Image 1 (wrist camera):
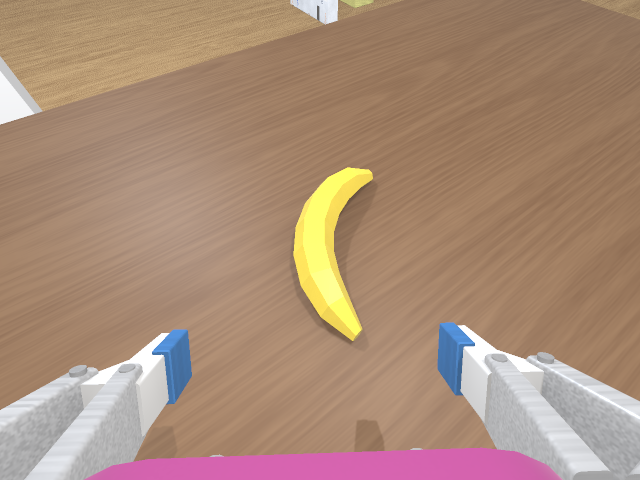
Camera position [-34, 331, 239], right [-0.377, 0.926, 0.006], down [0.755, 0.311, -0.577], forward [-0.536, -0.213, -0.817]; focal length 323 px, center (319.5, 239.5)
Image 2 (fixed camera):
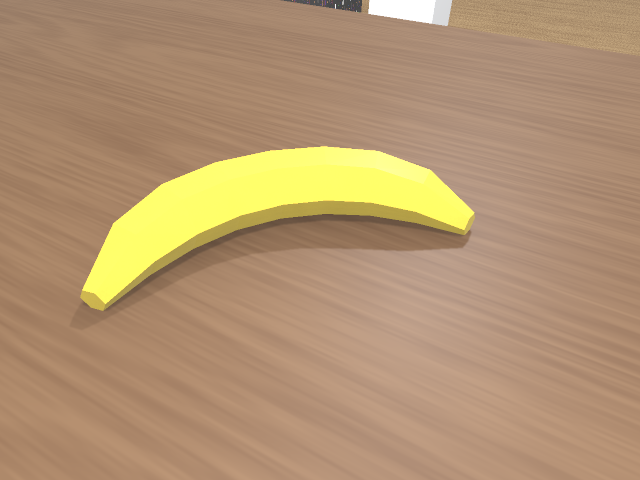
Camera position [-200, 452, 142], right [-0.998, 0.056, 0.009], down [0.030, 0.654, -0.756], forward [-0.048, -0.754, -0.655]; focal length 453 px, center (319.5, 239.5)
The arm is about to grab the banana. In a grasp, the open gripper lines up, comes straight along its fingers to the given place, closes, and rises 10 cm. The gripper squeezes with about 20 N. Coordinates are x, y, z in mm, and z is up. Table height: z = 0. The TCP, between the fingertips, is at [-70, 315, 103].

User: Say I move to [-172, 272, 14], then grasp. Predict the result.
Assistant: It's held firmly, and lifts cleanly.
